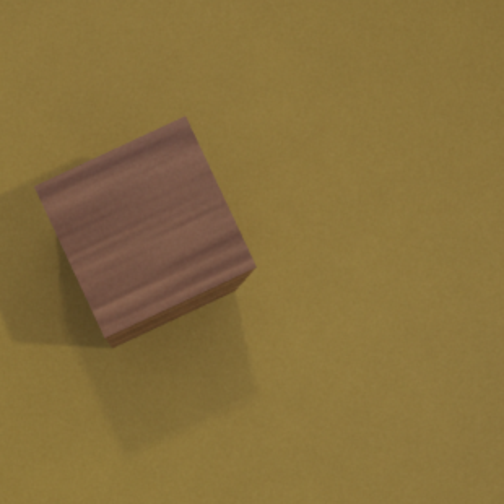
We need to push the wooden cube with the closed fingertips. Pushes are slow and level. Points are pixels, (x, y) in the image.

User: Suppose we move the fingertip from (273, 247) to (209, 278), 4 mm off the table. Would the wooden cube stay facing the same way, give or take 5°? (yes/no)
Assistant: no
